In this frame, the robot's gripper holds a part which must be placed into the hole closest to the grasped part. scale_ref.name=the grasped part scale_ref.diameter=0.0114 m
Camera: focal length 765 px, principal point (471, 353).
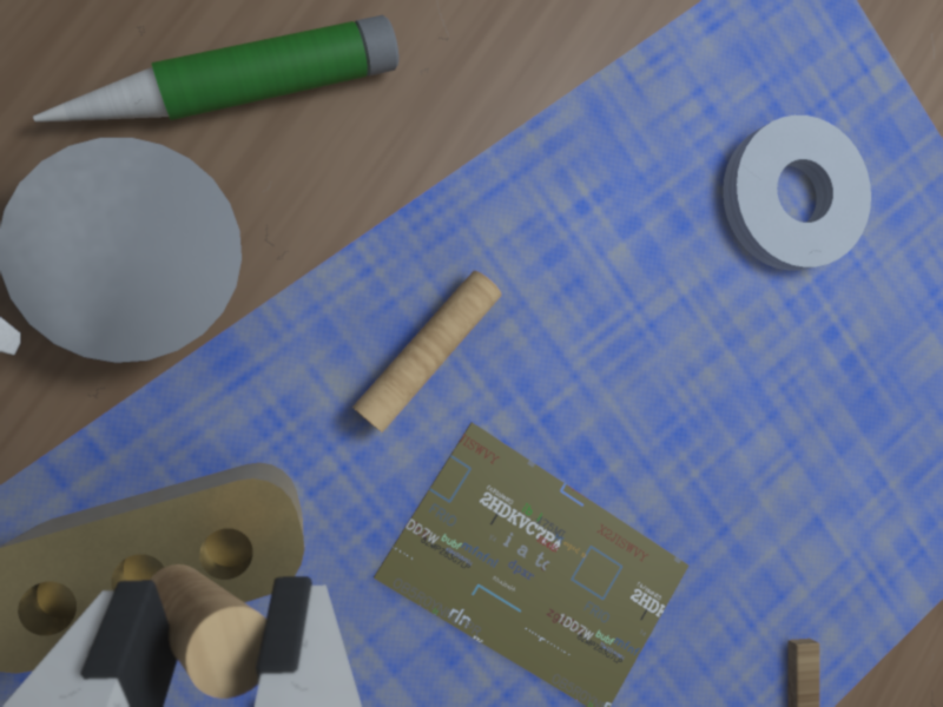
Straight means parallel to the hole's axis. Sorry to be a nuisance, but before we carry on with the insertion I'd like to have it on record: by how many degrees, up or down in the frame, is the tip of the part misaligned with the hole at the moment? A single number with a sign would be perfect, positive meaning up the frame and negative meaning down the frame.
-6.1°

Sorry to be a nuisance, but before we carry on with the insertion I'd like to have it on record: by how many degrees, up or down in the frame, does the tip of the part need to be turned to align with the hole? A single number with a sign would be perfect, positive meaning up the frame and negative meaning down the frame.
+6.1°

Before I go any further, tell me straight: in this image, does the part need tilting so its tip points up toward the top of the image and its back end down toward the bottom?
Yes

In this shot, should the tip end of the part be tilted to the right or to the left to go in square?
It should be tilted to the right.

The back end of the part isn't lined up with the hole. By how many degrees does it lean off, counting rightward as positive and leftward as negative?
+15.5°

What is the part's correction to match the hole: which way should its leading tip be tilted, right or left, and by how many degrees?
Right, 15.5 degrees

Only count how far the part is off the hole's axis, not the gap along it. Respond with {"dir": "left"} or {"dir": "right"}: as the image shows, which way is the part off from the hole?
{"dir": "left"}

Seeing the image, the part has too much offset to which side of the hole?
The left

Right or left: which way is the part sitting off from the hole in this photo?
left
